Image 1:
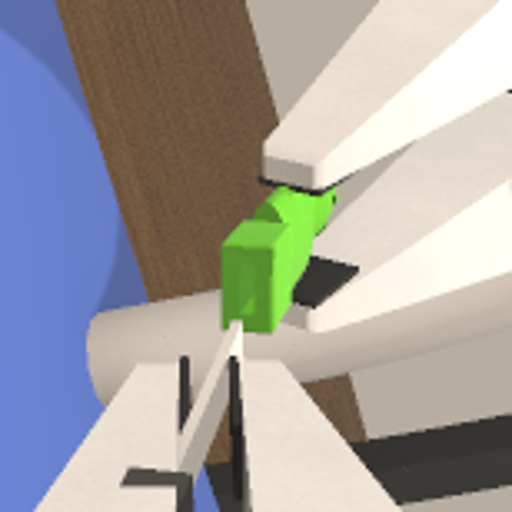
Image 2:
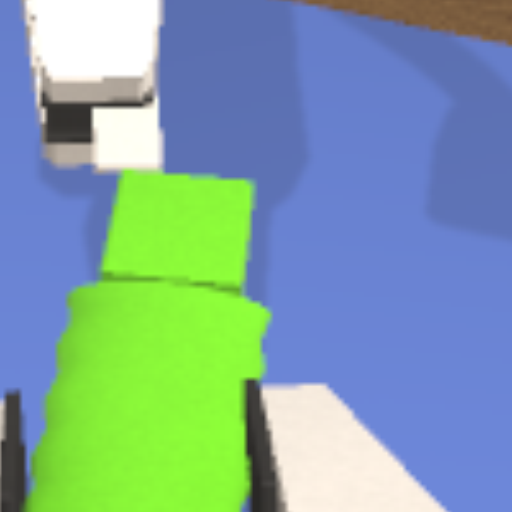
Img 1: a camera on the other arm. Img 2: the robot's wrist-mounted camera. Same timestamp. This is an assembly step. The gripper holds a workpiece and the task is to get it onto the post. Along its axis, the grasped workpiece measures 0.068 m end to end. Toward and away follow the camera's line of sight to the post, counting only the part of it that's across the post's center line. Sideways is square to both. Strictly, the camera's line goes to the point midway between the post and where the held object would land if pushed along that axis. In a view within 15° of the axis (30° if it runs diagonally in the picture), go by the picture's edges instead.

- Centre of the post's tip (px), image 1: (238, 341)
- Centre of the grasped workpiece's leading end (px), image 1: (246, 289)
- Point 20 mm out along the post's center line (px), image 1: (269, 268)
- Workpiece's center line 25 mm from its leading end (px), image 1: (284, 239)
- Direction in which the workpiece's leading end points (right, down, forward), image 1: [-0.22, 0.05, -0.97]
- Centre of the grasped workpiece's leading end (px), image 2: (186, 201)
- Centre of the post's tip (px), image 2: (128, 169)
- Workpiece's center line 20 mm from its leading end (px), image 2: (155, 385)
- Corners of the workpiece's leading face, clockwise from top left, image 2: (120, 166), (254, 178), (250, 236), (120, 223)
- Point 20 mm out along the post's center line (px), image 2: (138, 349)
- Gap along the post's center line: 4.3 mm
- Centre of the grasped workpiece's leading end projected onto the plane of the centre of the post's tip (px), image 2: (183, 165)
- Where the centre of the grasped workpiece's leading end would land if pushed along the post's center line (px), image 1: (239, 305)

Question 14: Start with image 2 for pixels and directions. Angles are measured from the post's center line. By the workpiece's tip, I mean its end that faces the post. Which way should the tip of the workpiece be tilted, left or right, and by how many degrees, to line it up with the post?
Left, 10 degrees

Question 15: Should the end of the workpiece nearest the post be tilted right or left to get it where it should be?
left

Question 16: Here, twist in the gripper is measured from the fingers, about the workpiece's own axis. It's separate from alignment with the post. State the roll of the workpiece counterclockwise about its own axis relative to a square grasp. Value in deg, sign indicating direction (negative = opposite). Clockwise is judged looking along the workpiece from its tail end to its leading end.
-3

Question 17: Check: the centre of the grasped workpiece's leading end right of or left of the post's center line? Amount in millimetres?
4.5 mm right

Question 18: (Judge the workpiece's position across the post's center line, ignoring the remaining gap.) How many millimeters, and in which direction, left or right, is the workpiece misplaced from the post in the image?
4.5 mm, right

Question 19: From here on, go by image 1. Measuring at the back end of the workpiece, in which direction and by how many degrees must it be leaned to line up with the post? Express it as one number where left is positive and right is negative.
+4°
